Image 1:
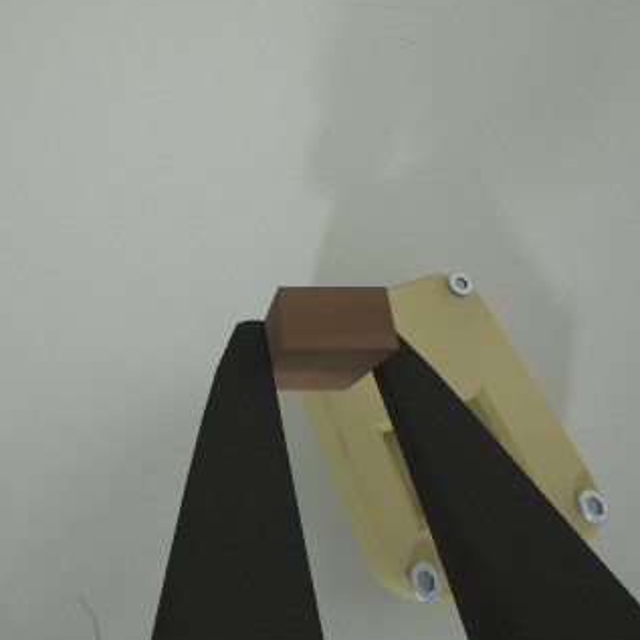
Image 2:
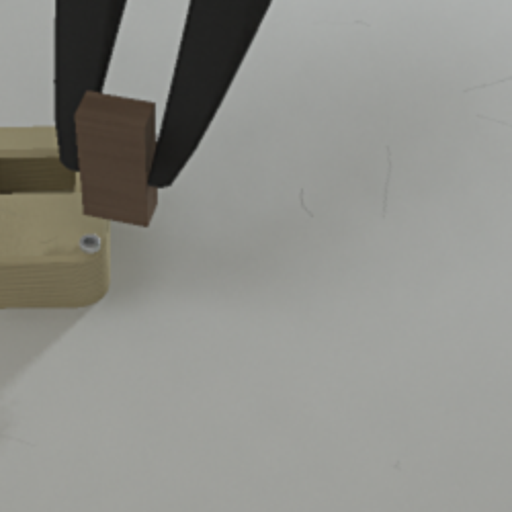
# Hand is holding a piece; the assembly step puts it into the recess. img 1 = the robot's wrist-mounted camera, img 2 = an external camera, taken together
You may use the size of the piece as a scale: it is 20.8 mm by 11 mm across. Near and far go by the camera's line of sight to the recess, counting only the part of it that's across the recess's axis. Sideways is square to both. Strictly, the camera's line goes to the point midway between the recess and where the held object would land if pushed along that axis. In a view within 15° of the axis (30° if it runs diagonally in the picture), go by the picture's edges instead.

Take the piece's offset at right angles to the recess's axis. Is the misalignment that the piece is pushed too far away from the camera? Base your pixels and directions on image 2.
No
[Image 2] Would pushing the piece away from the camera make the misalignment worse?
No
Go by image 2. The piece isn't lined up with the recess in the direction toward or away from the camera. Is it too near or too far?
Too near
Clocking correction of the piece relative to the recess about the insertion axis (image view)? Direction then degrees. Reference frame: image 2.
CCW 17 deg
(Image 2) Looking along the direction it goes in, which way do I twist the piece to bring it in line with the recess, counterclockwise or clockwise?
Twist it 17° counterclockwise.
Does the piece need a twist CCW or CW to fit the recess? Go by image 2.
It needs a 17° twist CCW.
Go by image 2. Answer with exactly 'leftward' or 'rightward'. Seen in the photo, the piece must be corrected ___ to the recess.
leftward
